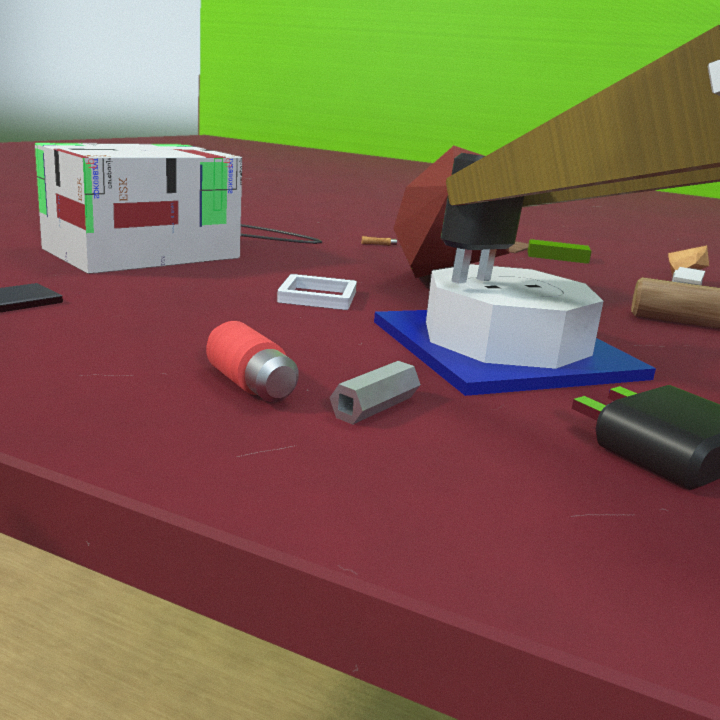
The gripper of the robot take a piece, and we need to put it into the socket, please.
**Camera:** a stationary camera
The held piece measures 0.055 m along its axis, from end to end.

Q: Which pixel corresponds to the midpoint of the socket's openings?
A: (513, 286)
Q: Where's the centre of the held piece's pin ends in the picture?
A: (471, 281)
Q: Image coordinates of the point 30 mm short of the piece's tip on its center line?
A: (483, 215)
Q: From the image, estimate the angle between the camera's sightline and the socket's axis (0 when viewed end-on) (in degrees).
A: 77 degrees
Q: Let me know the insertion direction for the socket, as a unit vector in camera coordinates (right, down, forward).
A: [-0.08, 0.94, 0.35]
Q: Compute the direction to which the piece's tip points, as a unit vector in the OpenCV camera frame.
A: [-0.14, 0.95, 0.28]
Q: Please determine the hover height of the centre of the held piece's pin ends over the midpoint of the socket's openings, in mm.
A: 2 mm
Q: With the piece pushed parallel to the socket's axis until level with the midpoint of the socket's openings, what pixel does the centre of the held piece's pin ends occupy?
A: (470, 286)
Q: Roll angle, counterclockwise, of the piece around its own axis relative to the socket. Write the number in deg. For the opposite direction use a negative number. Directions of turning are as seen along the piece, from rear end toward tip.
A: 29
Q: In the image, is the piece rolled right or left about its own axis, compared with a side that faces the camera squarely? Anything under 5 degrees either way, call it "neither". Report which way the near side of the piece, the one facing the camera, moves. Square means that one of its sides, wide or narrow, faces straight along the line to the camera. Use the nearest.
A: left
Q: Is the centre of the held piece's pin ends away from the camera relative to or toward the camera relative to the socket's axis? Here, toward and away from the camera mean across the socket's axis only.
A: toward
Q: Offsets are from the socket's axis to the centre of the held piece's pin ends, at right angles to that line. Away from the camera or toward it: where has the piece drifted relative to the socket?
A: Toward it
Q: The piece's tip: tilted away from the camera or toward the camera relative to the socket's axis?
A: toward
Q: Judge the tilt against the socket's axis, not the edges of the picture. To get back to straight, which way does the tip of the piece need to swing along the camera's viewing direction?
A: Away from the camera
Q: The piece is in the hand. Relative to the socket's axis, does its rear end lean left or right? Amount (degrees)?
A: right, 3 degrees
